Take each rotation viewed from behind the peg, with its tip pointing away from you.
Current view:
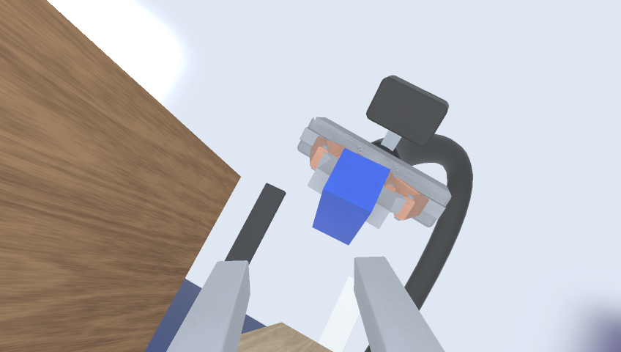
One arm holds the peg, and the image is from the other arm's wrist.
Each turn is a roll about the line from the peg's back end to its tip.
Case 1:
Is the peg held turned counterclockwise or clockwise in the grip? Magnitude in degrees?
6 deg clockwise
